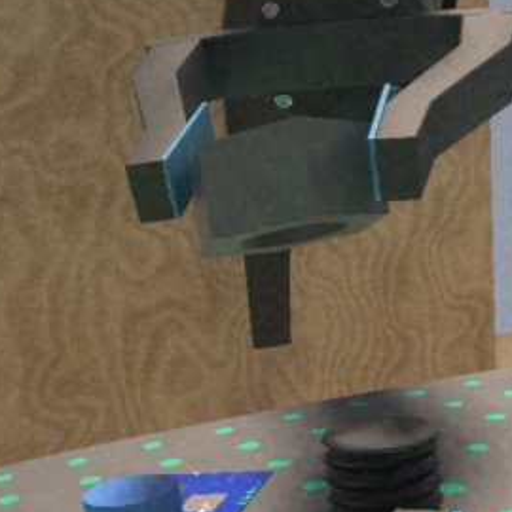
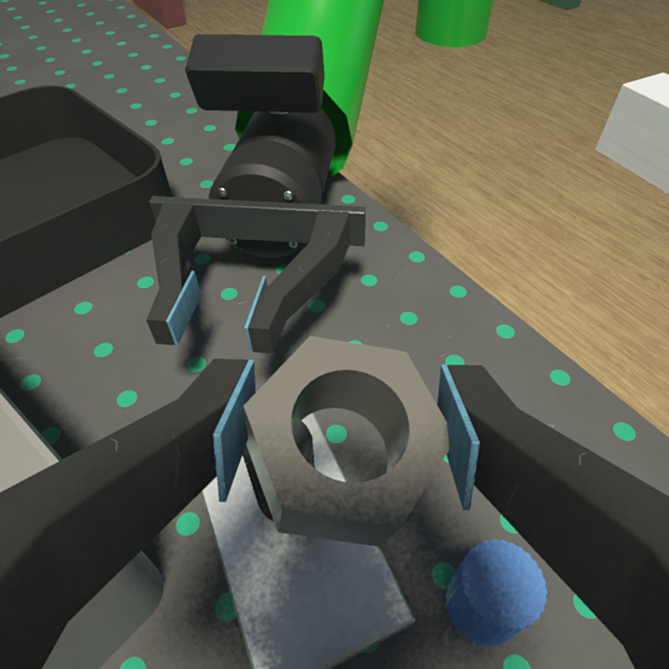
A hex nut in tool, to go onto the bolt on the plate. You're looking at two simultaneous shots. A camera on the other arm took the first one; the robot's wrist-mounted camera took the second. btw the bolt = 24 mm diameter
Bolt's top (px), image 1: (380,429)
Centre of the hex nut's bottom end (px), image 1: (292,235)
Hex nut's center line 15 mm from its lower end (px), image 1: (282,170)
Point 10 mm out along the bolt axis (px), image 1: (376,379)
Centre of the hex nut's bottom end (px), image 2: (337,455)
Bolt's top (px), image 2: (276,442)
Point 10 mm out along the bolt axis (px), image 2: (273,427)
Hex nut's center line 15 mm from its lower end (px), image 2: (346,432)
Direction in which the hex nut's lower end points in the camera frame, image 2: [-0.13, 0.53, 0.84]
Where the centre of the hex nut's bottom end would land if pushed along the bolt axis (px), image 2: (337,514)
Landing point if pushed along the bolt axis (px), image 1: (304,406)
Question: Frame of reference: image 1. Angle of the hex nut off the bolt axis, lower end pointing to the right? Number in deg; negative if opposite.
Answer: +7
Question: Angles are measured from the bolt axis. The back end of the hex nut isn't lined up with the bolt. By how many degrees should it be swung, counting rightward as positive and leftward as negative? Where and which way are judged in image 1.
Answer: +7°
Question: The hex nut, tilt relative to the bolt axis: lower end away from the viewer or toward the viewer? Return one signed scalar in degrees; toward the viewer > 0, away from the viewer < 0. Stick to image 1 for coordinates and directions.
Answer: +9
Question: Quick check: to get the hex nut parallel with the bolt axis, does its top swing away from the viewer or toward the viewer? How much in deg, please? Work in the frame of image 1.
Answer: Toward, 9°
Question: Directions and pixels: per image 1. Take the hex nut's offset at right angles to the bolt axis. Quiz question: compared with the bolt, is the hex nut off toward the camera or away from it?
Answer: Away from it
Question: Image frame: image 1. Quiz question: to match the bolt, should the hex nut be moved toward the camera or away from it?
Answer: Toward it
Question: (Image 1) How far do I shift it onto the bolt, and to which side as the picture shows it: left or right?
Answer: 15.6 mm to the right
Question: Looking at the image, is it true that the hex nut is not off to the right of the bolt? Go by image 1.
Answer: Yes
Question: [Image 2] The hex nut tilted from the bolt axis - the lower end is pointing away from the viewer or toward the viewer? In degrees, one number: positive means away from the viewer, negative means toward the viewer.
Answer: +9
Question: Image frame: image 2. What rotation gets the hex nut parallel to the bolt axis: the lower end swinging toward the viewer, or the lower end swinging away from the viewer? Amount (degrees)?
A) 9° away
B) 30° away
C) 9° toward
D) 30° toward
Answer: C
